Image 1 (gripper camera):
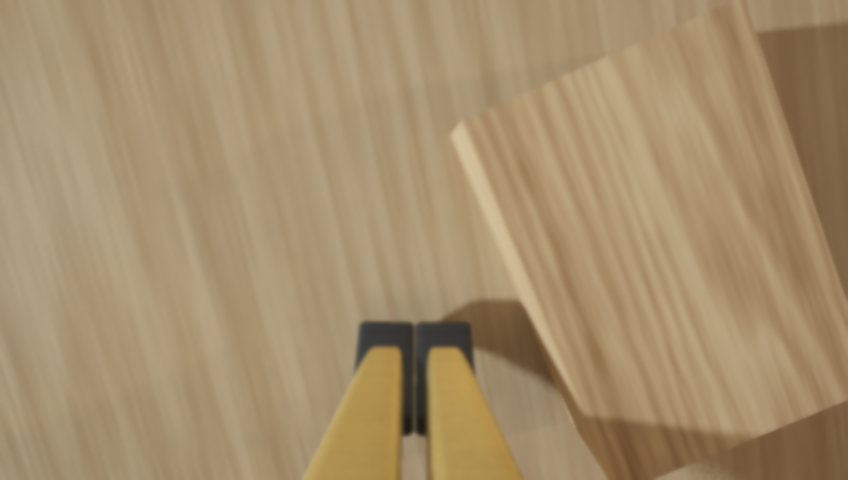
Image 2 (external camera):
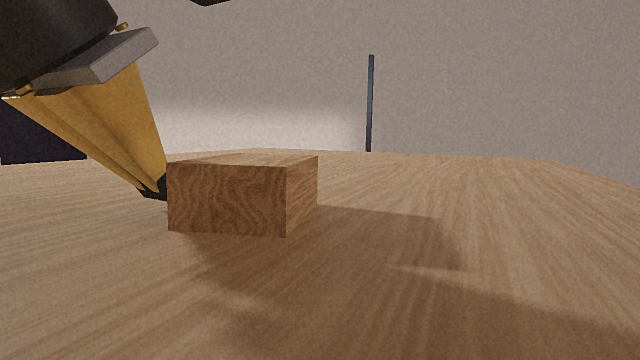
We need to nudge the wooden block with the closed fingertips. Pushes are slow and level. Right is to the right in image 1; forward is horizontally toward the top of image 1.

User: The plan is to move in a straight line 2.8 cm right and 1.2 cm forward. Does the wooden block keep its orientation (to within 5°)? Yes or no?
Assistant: Yes
